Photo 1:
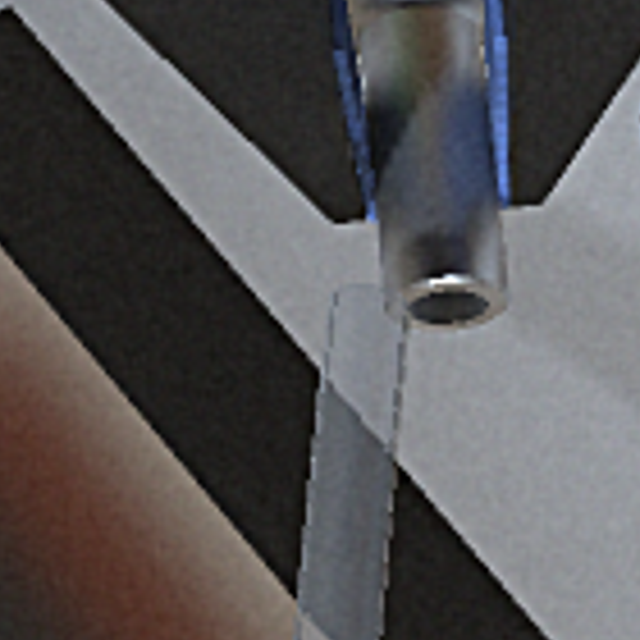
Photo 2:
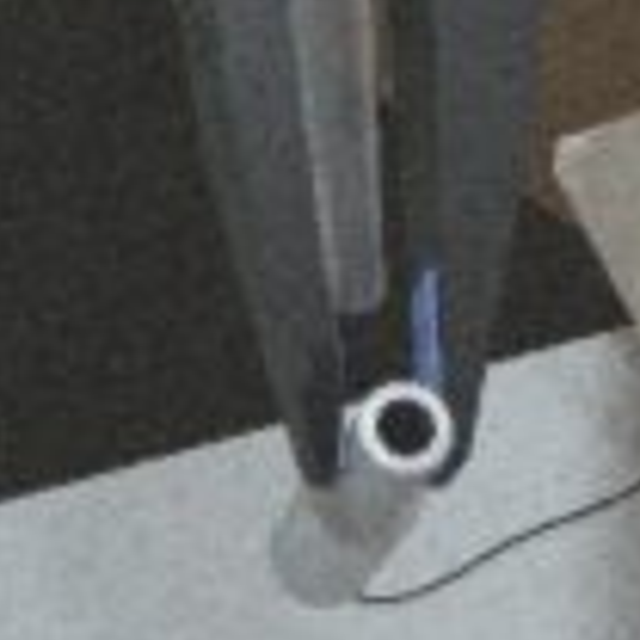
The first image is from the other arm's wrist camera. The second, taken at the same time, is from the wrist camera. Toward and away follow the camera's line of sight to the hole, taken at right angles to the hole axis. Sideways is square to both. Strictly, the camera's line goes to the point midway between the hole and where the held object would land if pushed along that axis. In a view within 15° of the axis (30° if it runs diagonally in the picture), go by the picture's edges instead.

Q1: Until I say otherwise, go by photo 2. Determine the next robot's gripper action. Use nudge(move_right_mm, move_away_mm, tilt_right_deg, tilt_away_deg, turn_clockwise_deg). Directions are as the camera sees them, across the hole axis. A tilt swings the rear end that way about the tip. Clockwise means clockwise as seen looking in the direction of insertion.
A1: nudge(15.0, -12.0, 9, 5, 0)
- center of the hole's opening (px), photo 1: (447, 307)
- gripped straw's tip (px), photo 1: (370, 300)
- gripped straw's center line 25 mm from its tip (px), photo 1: (344, 561)
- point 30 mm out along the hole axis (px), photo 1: (476, 582)
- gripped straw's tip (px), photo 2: (355, 286)
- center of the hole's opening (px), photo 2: (405, 427)
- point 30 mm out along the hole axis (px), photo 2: (448, 363)
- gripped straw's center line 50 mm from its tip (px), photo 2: (342, 140)
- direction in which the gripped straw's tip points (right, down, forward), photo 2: [-0.05, 0.21, 0.98]
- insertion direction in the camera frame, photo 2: [-0.23, 0.22, 0.95]
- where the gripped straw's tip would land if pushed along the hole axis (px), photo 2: (349, 302)
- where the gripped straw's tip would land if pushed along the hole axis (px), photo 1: (364, 237)
